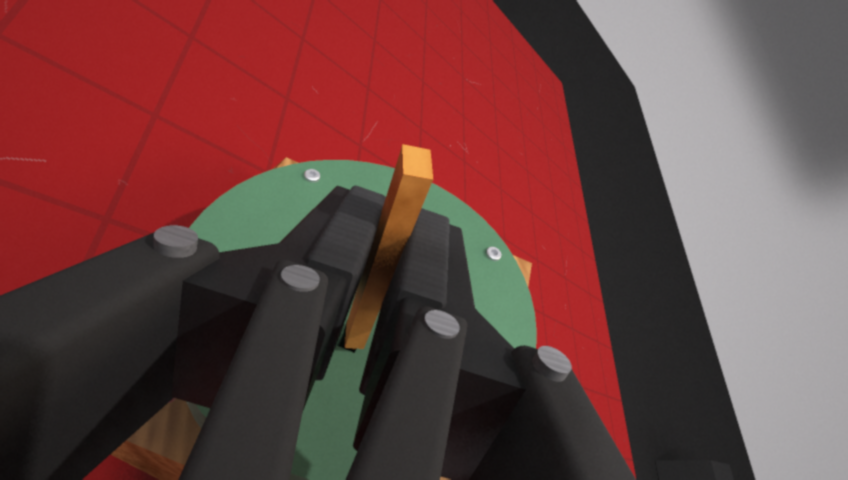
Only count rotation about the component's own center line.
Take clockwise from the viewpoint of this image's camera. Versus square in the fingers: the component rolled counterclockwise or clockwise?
Counterclockwise
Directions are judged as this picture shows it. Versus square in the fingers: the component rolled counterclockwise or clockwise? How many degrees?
Counterclockwise, 14.0°
